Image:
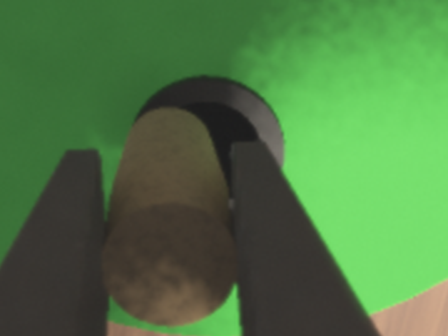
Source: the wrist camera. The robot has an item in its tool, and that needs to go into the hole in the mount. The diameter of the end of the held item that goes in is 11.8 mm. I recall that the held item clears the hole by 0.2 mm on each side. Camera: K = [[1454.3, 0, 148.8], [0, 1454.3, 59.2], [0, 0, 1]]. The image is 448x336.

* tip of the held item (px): (168, 147)
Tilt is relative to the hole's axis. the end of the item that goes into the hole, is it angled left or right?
left
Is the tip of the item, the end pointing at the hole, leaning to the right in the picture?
No
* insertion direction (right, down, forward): [0.05, -0.34, 0.94]
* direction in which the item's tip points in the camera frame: [0.01, -0.34, 0.94]
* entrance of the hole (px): (206, 153)
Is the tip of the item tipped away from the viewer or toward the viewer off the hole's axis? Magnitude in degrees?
0 deg
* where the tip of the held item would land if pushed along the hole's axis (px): (169, 142)
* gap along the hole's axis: 1 mm
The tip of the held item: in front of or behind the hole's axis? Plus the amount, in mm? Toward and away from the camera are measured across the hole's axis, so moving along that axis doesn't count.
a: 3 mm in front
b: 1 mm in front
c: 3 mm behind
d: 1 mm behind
b
